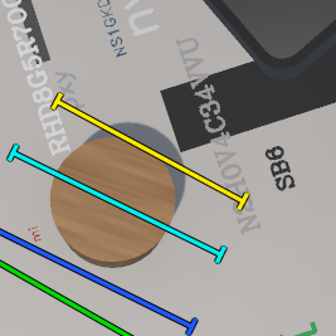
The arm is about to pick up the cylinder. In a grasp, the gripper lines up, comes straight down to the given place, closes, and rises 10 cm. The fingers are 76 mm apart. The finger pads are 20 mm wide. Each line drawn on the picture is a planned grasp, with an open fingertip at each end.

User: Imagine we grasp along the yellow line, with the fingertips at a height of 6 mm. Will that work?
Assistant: No.
